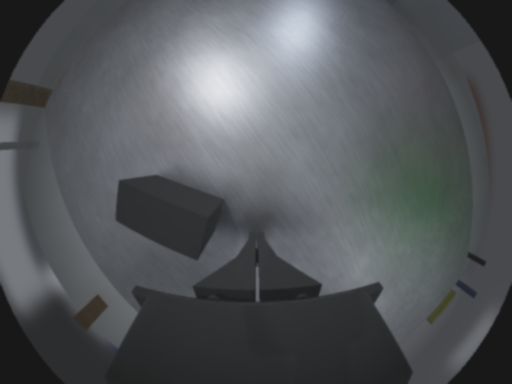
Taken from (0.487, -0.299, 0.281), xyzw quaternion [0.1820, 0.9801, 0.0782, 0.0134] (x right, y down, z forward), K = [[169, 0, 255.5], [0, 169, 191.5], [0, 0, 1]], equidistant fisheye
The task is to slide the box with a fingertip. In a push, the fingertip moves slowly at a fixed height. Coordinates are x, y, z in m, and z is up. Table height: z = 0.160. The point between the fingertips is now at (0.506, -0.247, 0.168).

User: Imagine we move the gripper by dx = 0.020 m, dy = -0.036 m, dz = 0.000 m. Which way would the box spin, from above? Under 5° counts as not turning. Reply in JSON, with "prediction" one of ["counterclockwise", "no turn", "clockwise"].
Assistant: {"prediction": "counterclockwise"}

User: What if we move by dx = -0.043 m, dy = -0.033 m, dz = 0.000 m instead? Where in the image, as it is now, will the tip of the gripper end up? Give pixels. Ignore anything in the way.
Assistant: (298, 179)

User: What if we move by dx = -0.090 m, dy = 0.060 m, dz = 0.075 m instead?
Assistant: (422, 304)

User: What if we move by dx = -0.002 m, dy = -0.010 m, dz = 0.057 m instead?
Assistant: (252, 279)

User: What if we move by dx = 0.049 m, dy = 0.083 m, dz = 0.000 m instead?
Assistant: (241, 320)
